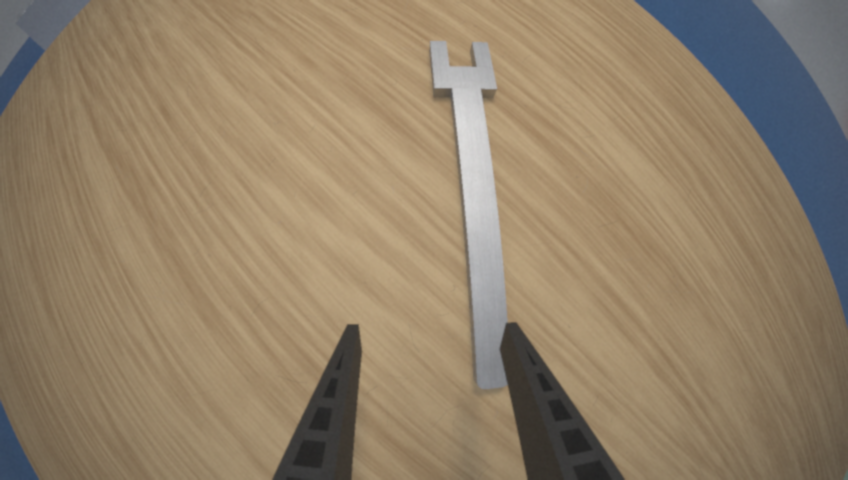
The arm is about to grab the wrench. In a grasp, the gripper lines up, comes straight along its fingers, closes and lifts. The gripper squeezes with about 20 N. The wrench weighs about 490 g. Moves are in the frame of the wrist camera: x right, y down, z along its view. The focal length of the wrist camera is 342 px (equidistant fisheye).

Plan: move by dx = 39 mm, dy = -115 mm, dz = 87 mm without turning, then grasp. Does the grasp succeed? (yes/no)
yes

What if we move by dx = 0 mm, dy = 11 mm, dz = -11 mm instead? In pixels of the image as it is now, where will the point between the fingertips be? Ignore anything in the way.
[433, 375]

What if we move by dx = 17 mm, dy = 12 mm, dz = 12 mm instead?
[470, 357]
